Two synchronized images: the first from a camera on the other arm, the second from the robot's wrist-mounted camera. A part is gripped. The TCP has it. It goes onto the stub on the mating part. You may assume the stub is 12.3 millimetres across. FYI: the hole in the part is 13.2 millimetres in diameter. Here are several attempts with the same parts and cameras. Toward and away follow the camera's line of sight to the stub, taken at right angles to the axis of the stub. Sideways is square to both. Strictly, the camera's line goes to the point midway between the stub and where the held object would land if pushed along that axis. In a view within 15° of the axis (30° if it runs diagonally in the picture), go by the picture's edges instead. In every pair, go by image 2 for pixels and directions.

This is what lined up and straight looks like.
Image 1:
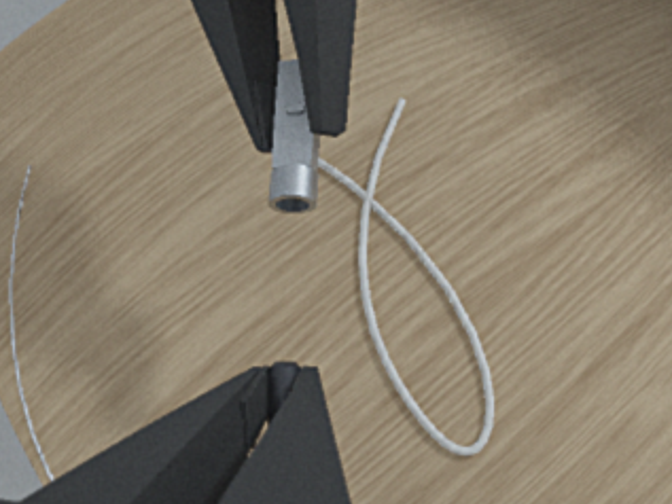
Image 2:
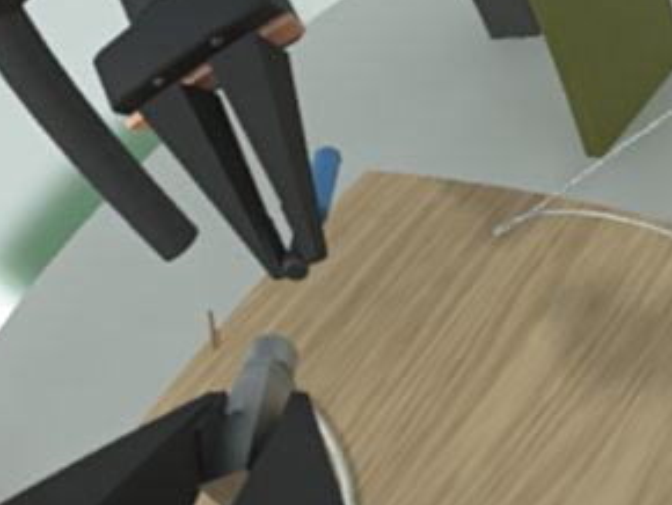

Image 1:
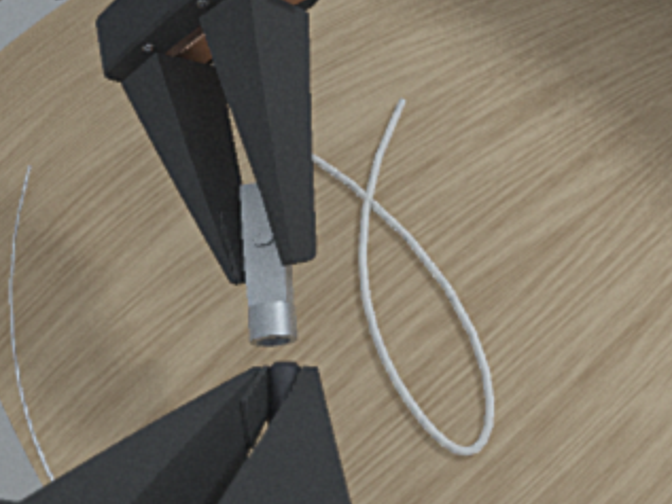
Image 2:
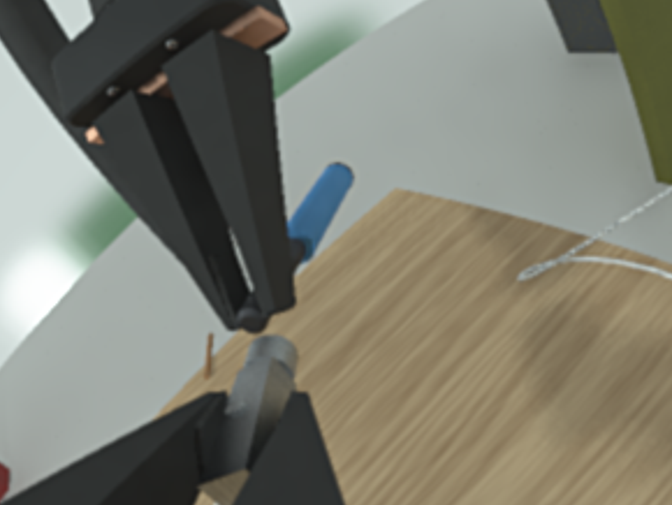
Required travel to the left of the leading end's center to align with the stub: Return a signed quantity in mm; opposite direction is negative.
13.0
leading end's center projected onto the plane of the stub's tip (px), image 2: (280, 339)
